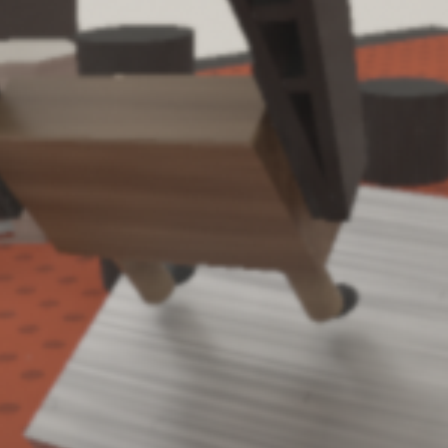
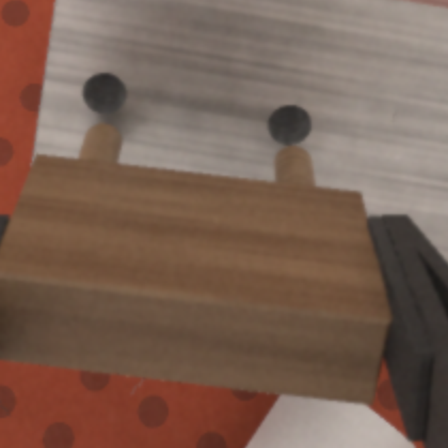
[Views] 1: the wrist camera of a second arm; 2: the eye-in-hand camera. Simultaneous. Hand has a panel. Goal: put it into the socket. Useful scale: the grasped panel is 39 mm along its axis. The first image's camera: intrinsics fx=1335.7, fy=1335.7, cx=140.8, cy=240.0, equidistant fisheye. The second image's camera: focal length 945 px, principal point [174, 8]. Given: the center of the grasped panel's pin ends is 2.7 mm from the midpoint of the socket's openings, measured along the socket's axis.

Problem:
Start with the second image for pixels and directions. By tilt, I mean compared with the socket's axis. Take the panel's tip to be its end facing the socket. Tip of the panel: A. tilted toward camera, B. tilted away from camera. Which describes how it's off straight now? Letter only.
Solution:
A

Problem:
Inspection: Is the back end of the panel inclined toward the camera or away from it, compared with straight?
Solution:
The back end is inclined 3° away from the camera.

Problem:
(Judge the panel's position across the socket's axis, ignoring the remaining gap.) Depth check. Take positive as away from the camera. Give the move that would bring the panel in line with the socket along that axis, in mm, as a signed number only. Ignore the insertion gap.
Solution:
-4.8

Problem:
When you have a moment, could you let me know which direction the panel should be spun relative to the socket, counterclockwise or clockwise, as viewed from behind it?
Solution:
Clockwise

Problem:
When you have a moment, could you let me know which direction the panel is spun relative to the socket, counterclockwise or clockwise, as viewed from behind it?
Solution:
Counterclockwise

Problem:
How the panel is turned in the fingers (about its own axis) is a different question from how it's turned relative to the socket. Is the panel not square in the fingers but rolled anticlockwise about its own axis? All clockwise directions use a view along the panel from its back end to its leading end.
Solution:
No

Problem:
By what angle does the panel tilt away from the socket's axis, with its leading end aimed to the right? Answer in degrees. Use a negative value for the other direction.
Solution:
3
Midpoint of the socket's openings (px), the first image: [254, 285]
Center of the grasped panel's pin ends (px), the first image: [239, 300]
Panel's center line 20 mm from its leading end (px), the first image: [183, 208]
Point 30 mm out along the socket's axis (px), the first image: [182, 135]
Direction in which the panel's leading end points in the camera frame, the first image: [0.41, 0.61, 0.68]
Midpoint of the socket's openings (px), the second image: [197, 109]
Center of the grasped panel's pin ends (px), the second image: [198, 149]
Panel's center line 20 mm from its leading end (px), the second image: [192, 232]
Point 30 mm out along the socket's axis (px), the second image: [199, 221]
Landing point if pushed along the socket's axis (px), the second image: [197, 141]
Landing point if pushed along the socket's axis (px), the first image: [245, 312]

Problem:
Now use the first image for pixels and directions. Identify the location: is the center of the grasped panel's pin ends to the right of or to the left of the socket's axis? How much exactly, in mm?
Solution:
2.7 mm left

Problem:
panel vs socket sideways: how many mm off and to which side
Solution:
2.7 mm, left

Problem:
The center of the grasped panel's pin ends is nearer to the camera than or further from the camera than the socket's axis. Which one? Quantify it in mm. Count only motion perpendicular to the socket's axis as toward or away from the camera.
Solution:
4.0 mm nearer

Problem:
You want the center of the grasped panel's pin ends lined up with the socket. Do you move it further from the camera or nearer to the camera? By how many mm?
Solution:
4.0 mm further
